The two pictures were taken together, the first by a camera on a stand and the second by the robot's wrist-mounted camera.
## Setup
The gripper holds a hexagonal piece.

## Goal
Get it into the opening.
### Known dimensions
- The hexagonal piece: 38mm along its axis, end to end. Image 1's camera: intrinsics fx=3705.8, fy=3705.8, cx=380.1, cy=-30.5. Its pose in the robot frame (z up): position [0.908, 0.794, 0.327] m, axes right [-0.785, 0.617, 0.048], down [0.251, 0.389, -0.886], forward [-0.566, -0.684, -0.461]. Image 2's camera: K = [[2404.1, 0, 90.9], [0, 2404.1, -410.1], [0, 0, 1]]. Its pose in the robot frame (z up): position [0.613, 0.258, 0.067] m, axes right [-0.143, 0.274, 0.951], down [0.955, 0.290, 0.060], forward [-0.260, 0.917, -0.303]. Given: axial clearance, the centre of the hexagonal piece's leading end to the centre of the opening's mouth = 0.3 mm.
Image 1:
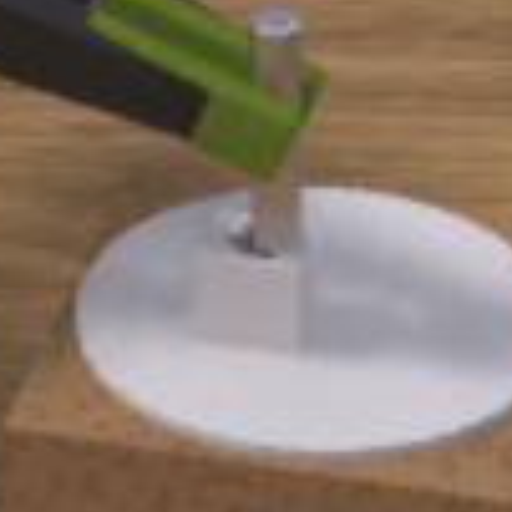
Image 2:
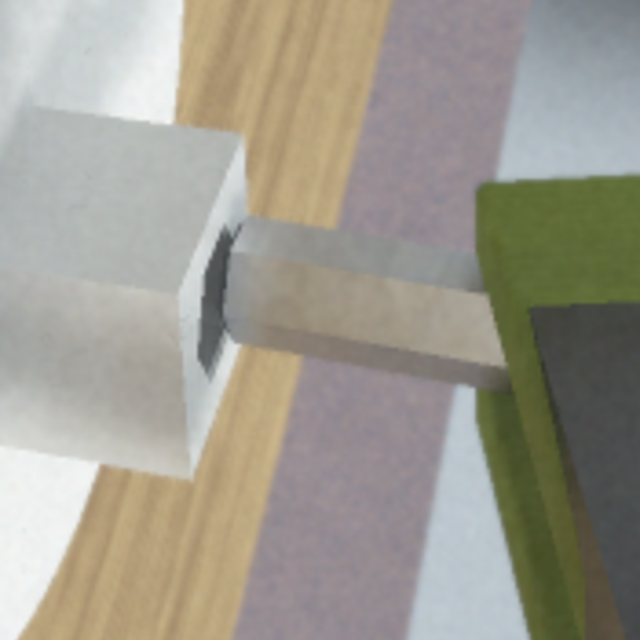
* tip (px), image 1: [275, 243]
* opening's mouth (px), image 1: [257, 241]
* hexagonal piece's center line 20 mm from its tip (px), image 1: [275, 127]
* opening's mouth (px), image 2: [217, 302]
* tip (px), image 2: [233, 277]
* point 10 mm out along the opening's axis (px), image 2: [371, 326]
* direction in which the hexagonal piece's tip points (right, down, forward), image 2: [-0.94, -0.07, 0.34]
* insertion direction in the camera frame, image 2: [-0.95, -0.06, 0.30]
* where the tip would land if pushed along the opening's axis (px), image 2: [229, 276]
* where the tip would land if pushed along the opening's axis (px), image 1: [275, 244]
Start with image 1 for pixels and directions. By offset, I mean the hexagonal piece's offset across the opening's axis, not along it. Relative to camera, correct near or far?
Far
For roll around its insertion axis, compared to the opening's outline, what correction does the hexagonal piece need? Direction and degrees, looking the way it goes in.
Counterclockwise 4.6°
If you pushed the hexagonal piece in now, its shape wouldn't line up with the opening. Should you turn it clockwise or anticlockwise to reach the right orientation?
Turn it anticlockwise.
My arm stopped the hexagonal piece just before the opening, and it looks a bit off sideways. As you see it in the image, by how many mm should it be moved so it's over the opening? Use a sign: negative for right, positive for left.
+2.7 mm
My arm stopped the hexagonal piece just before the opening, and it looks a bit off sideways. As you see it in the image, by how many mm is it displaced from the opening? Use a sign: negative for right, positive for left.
-2.7 mm
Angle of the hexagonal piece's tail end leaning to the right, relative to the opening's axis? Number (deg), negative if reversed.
-2.2
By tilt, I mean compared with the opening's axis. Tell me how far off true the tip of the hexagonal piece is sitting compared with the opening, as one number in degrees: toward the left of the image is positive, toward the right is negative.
-2.2°
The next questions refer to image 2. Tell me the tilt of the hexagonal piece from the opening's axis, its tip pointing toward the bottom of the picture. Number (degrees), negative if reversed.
-1.4
